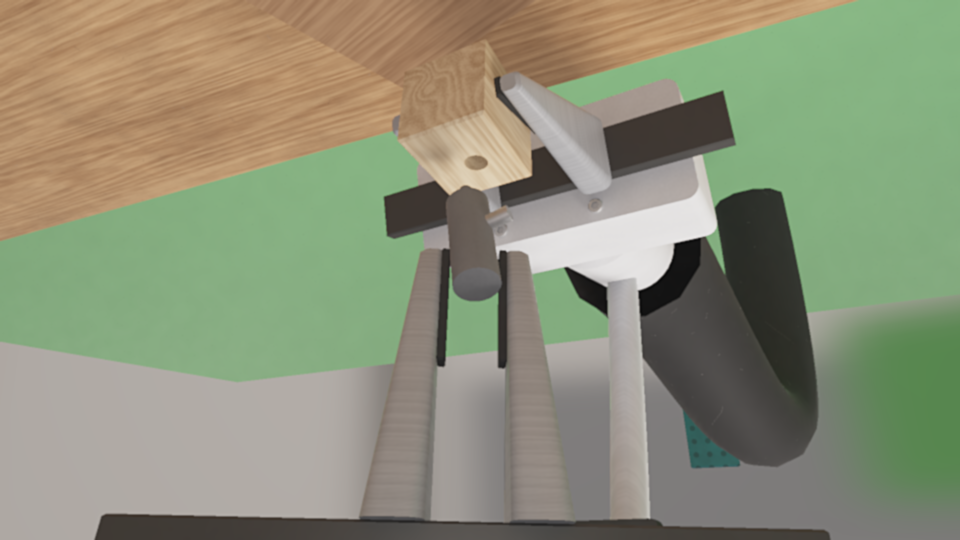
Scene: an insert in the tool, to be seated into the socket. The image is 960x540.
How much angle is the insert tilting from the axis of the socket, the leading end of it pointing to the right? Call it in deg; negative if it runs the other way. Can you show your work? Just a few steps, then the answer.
Leading end at (465, 189)
30 mm back along its center line: (475, 275)
If it were straight, that would be at (461, 297)
The difference has a component of 13.2 px to the right
At about 4.53 px/mm, that's 13.2 / 4.53 = 2.9 mm
Its back end leans asin(2.9 / 30) = 6° that way, so its leading end points to the left
Answer: -6
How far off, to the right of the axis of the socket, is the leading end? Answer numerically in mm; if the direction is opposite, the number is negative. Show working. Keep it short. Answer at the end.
Leading end at (465, 189), socket at (476, 162)
Gap along the axis ≈ 8.0 mm
Pushed straight in, it lands at (466, 164)
Its miss has a component of 9.5 px to the left
Scale that way ≈ 3.91 px/mm
Offset = 9.5 / 3.91 = 2.4 mm
Answer: -2.4
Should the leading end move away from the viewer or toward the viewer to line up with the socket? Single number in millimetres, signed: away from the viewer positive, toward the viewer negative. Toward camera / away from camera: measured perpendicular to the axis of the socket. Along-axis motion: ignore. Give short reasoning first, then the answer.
Leading end at (465, 189), socket at (476, 162)
Gap along the axis ≈ 8.0 mm
Pushed straight in, it lands at (466, 164)
Its miss has a component of 1.9 px away from the viewer
Scale that way ≈ 2.46 px/mm
Offset = 1.9 / 2.46 = 0.8 mm
Answer: -0.8
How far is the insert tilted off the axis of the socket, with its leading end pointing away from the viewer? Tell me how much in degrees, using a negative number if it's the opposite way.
17
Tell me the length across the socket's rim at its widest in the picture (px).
24
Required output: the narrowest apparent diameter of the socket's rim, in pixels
15
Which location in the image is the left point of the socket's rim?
(464, 162)
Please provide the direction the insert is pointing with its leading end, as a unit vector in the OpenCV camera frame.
[-0.09, -0.71, 0.70]
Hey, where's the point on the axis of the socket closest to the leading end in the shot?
(475, 188)
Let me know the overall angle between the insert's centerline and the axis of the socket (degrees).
18
